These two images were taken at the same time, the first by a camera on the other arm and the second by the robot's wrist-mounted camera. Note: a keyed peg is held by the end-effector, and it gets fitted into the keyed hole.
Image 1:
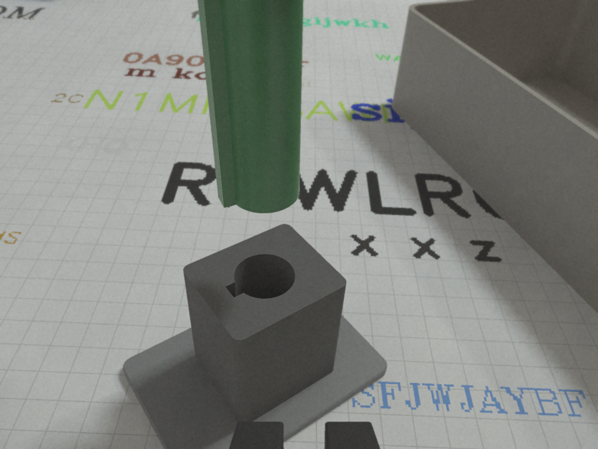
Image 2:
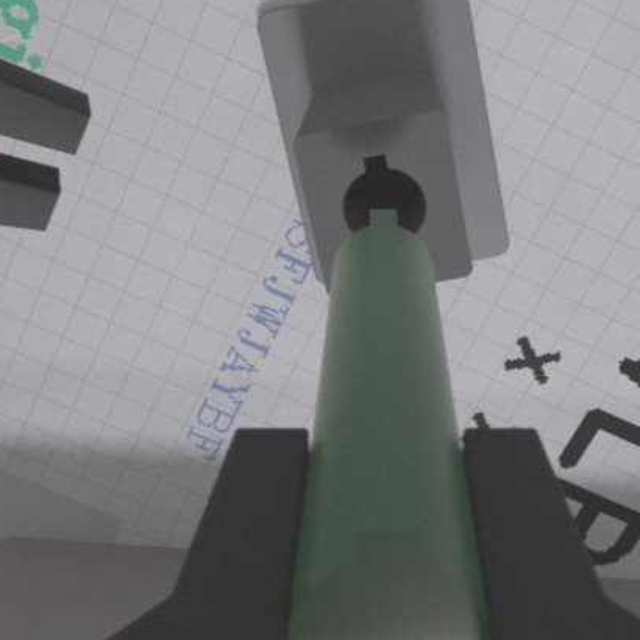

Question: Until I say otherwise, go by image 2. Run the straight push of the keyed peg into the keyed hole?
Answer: Not yet. Roll the keyed peg 11° counterclockwise, as seen from its rear end. Then slide it straight in.
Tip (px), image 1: (264,191)
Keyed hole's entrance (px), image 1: (264,275)
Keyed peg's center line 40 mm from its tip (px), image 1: (259,7)
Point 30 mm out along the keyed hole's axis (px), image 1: (264,180)
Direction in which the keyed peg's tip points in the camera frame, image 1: [-0.02, 0.76, 0.65]
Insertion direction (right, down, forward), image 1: [-0.04, 0.75, 0.65]
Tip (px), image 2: (383,271)
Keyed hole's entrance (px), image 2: (384,208)
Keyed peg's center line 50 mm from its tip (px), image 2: (386,482)
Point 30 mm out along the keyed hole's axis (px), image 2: (383,279)
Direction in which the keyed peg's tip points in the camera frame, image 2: [0.00, -0.23, 0.97]
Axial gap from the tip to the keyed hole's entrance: 0.0272 m
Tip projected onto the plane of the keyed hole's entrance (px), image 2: (384,207)
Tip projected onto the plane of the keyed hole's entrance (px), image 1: (264,275)
